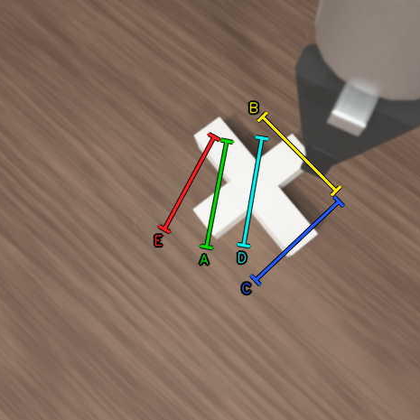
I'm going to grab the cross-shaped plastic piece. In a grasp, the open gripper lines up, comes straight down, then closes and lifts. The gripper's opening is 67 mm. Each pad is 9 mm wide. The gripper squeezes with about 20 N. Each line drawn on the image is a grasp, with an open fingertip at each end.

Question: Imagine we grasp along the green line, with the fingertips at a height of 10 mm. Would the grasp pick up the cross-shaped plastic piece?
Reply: No.
